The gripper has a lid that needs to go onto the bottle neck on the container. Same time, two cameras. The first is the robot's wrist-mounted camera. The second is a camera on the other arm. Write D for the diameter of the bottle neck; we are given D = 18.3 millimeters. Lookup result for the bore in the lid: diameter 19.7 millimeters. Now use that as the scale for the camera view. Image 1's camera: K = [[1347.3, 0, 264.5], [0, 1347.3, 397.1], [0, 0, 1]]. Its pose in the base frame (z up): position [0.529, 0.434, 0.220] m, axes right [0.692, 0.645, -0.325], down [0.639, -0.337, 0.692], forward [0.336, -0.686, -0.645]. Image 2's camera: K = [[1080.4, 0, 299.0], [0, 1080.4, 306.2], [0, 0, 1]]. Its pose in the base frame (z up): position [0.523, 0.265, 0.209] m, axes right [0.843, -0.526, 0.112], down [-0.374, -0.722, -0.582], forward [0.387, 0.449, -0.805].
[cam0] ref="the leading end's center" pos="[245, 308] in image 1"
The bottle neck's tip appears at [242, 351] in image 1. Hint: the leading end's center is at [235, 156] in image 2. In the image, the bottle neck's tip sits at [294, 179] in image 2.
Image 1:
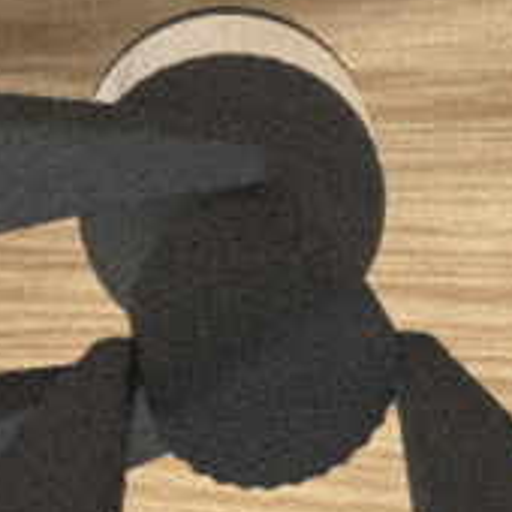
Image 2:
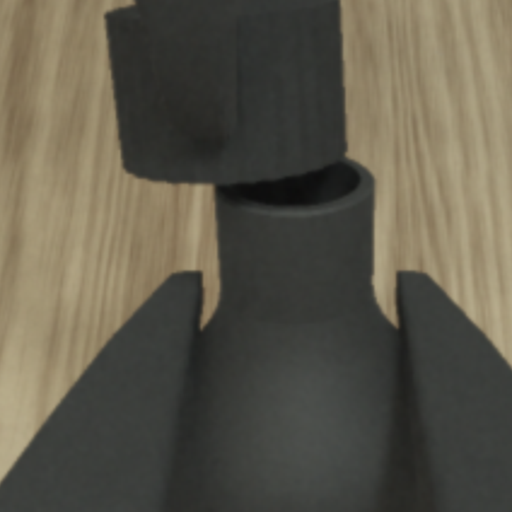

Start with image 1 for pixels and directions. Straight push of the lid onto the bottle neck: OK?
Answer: No. Tilt the lid's rear end 8 degrees left and 4 degrees to the far side, pivoting on its leading end. Move the lid 1 mm left and 7 mm to the far side. Then guide it straight on.
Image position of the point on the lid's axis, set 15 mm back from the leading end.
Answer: [272, 373]
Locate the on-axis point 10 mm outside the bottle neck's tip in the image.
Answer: [246, 401]
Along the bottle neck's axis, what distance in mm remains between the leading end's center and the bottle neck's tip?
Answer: 2 mm
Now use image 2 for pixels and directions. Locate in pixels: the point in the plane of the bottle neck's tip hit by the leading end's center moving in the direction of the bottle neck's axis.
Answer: [236, 174]
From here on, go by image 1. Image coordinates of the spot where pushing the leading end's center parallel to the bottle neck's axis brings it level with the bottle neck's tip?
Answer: [244, 298]
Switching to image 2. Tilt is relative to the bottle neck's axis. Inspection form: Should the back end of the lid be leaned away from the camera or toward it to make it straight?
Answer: The back end should be leaned 9° toward the camera.
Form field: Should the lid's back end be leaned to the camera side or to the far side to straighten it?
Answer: The back end should be leaned 9° to the camera side.
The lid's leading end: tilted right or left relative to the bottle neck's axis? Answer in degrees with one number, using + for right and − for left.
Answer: 2
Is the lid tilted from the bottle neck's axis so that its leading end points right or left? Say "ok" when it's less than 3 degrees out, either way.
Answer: ok
